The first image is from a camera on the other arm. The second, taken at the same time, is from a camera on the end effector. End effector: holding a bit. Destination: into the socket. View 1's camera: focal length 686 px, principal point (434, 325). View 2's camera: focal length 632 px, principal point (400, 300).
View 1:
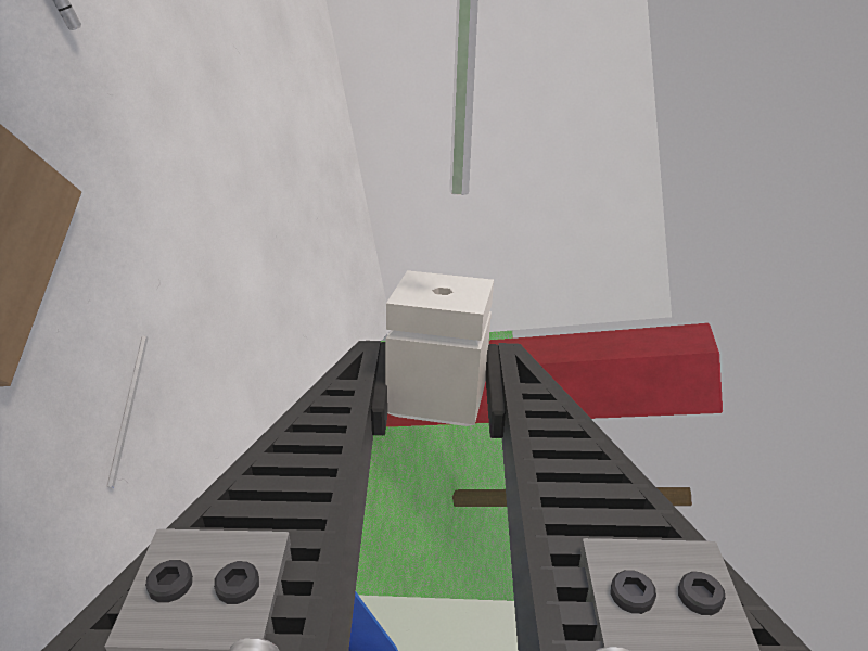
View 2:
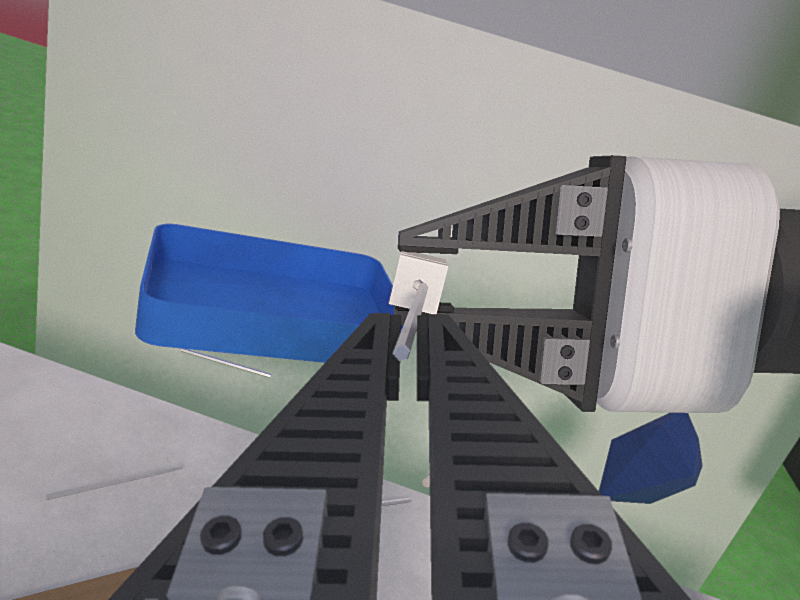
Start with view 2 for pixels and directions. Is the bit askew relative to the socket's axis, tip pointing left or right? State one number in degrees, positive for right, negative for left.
3
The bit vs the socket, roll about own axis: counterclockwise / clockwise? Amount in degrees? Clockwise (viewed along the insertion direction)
clockwise, 6°
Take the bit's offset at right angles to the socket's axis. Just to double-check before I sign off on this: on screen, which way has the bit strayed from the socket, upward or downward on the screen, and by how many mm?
Upward, 1.9 mm
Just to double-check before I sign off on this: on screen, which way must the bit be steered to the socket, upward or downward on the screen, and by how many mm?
Downward, 1.9 mm
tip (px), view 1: (459, 193)
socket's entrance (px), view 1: (442, 290)
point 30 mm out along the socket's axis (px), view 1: (450, 120)
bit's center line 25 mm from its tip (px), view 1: (466, 32)
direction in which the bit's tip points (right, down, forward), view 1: [-0.03, 0.93, 0.38]
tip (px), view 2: (423, 287)
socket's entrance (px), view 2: (418, 285)
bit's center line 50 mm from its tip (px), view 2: (411, 322)
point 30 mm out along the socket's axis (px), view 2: (418, 300)
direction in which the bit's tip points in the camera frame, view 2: [0.09, -0.18, 0.98]
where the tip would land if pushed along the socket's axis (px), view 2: (422, 279)
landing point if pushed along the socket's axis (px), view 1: (453, 294)
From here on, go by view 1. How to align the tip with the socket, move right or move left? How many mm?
left, 2.0 mm
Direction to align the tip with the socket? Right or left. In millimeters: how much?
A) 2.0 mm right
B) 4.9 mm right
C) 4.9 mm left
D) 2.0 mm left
D
